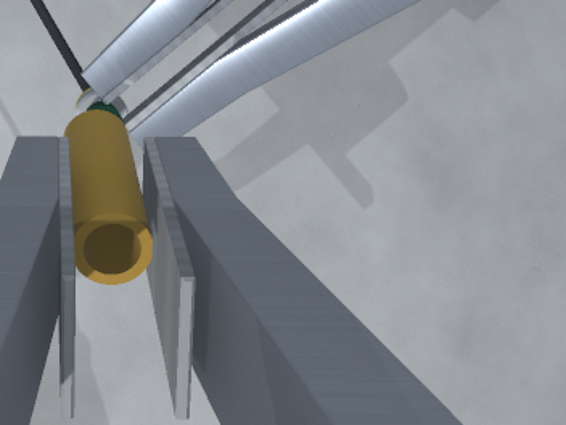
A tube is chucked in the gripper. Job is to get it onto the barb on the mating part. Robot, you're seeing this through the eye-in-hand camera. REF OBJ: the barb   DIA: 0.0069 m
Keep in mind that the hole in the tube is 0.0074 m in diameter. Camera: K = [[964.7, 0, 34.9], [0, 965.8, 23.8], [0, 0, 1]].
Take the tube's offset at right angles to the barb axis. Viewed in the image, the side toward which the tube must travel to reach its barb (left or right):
Right
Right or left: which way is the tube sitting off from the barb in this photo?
left
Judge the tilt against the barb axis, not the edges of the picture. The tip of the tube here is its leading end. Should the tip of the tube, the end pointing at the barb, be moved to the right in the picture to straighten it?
Yes
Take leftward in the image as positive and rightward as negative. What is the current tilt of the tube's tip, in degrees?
3°
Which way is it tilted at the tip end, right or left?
left
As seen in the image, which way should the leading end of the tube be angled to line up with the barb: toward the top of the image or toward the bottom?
bottom
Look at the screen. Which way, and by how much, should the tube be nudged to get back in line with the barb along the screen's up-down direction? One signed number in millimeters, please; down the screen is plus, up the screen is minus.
-1 mm
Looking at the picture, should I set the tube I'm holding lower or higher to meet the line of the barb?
higher
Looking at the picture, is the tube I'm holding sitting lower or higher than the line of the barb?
lower
